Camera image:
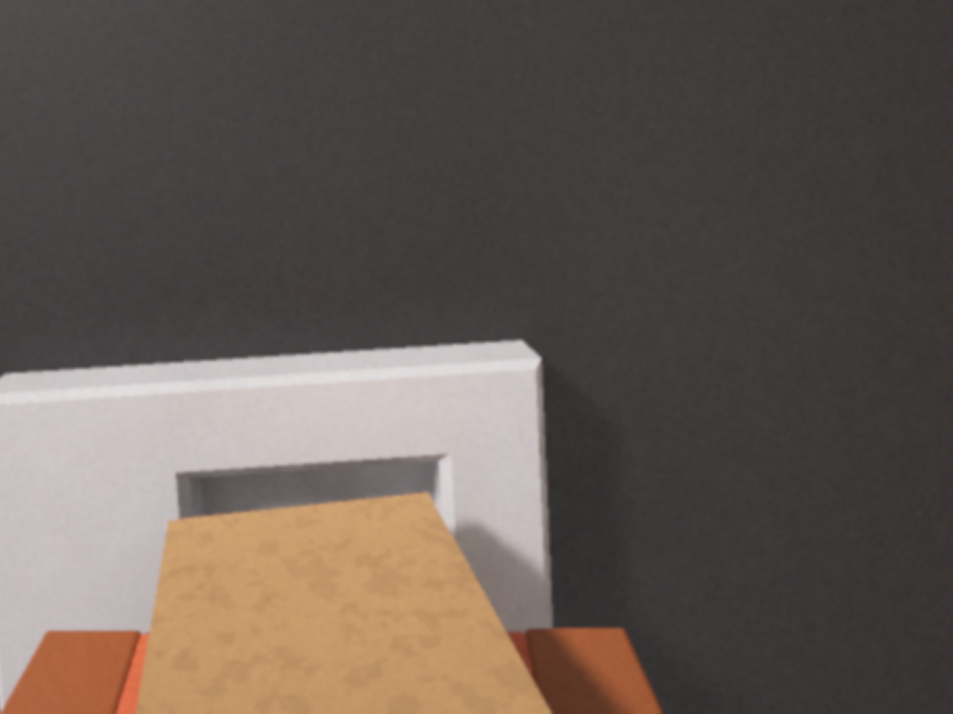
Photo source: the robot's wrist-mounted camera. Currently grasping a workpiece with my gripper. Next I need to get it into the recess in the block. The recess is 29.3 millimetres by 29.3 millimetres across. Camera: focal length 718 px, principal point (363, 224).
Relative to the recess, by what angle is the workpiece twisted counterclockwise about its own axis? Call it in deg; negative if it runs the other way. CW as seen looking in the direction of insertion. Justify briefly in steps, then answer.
Across its leading end, its midline runs from (175, 643) to (428, 608)
Matched to the recess, that would run from (175, 647) to (428, 604)
So it's rolled about 2° clockwise
Answer: -2
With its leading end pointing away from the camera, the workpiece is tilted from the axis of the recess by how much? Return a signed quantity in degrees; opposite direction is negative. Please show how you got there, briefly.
If it were straight, the workpiece would be seen about 33° from end-on
It's seen about 36° from end-on
Its tail end leans 36 - 33 = 3° away from the camera, so its leading end points towards the camera
Answer: -3
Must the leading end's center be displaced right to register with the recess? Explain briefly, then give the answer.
Leading end at (305, 625), recess at (322, 595)
Gap along the axis ≈ 5.7 mm
Pushed straight in, it lands at (308, 595)
Its miss has a component of 14.3 px left
Scale that way ≈ 8.54 px/mm
Offset = 14.3 / 8.54 = 1.7 mm
Answer: yes
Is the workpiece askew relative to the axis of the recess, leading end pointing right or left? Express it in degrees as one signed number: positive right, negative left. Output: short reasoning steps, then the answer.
Leading end at (305, 625)
10 mm back along its center line: (316, 694)
If it were straight, that would be at (300, 690)
The difference has a component of 15.7 px right
At about 10.49 px/mm, that's 15.7 / 10.49 = 1.5 mm
Its tail end leans asin(1.5 / 10) = 9° that way, so its leading end points left
Answer: -9
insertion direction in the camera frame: [-0.03, -0.06, 1.00]
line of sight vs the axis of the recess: 31°
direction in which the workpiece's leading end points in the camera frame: [-0.18, -0.11, 0.98]
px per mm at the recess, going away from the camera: 8.2
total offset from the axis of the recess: 1.7 mm
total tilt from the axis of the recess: 9°
